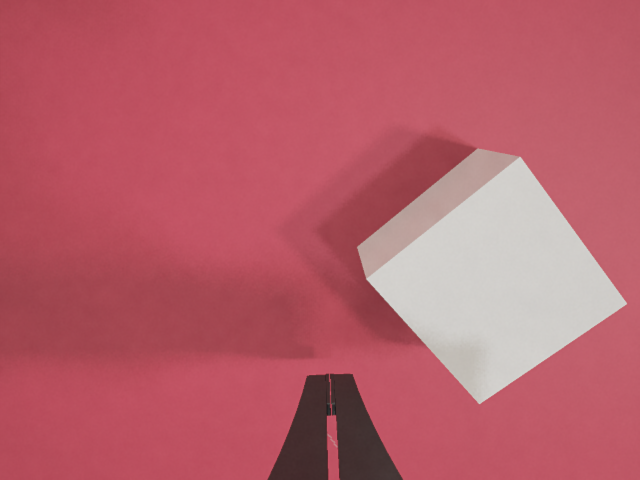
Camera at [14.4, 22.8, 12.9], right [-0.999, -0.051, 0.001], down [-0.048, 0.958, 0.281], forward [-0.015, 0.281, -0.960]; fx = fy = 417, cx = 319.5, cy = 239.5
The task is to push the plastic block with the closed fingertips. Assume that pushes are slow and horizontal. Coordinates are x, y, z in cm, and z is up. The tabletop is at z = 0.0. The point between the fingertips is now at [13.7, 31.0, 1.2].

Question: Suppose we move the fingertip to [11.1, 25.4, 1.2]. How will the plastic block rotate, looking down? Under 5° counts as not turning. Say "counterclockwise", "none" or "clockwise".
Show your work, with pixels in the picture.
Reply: The push goes from [329, 378] to [429, 214].
In the picture, it goes mostly up.
The center of mass is at [478, 272].
The push's line passes left of the center of mass.
Pushing up, left of the center of mass, turns it clockwise.
Answer: clockwise
